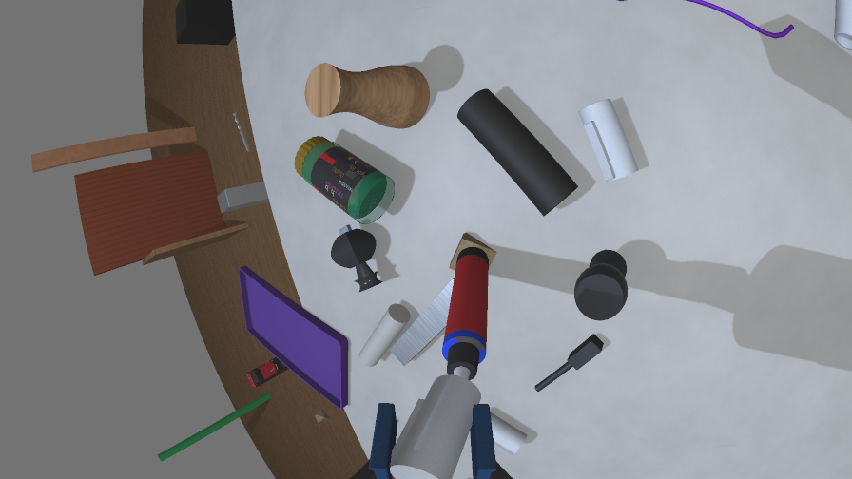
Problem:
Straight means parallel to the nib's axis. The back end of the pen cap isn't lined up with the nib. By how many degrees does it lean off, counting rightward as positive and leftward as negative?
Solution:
-12°

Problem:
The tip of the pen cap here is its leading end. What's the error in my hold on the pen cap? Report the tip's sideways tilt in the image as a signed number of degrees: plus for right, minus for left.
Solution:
12°

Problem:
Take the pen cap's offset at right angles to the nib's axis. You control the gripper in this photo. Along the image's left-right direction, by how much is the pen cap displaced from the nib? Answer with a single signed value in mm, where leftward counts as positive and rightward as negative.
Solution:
+1.2 mm

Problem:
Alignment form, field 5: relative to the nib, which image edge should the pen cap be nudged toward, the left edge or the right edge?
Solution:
Right edge

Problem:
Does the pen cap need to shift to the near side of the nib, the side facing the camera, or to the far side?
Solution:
far
